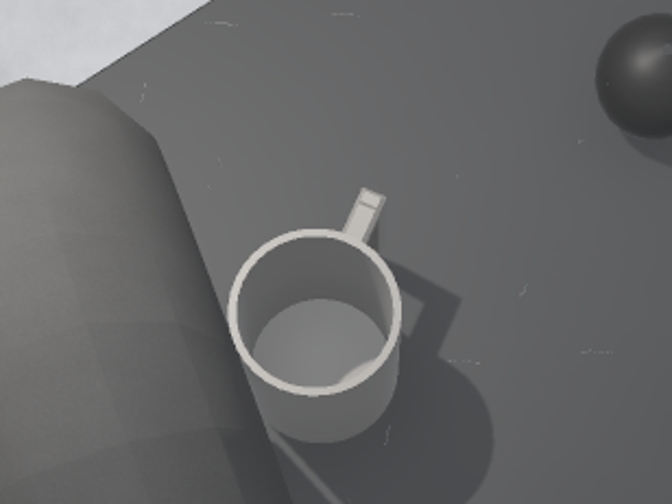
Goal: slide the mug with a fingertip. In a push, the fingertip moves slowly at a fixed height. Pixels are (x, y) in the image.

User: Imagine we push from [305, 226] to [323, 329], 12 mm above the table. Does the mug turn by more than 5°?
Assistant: No.
